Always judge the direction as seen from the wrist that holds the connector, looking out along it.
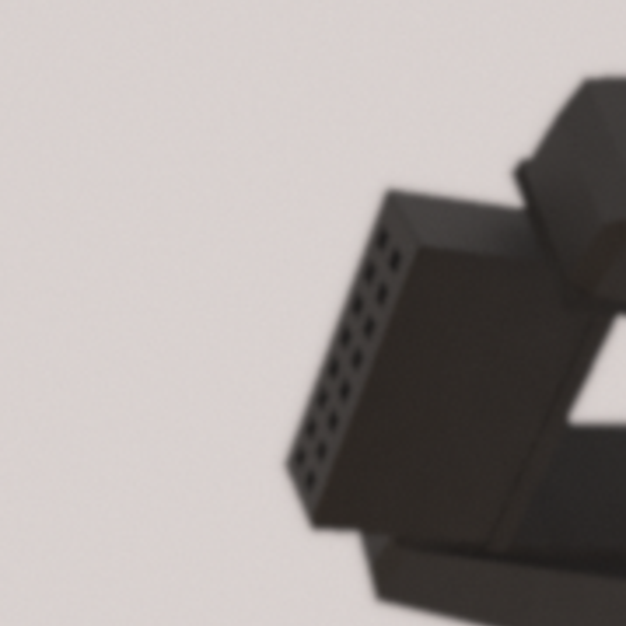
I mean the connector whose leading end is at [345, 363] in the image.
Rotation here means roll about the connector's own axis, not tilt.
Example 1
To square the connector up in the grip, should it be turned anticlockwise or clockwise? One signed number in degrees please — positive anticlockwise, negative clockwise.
14

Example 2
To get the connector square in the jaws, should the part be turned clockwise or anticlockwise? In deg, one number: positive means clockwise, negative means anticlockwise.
-14

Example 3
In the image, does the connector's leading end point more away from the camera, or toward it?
Toward
